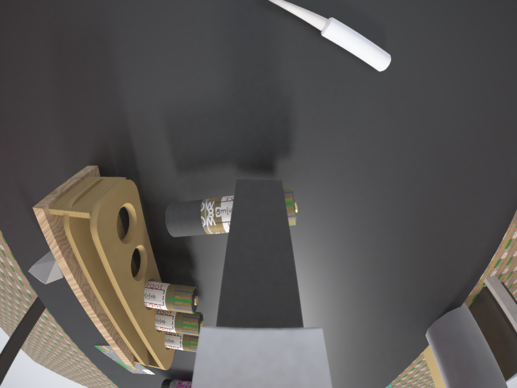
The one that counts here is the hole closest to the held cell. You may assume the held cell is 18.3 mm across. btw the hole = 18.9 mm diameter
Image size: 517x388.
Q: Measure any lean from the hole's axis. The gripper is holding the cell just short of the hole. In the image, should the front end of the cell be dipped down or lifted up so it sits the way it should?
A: up
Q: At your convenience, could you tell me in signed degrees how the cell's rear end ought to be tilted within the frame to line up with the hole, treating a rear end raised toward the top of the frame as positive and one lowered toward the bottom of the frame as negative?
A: -8°
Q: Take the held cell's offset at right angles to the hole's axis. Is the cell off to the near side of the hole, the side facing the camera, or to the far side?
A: far
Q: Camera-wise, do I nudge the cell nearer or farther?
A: nearer
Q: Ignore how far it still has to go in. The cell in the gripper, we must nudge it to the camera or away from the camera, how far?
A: To the camera, 5.7 mm.
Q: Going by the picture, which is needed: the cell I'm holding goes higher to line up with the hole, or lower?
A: lower
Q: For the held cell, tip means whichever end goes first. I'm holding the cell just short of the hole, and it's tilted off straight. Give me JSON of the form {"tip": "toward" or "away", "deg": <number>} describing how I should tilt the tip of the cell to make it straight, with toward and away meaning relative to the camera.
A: {"tip": "toward", "deg": 6}
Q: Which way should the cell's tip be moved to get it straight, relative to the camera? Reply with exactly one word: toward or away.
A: toward
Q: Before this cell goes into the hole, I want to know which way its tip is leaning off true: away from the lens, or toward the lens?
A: Away from the lens
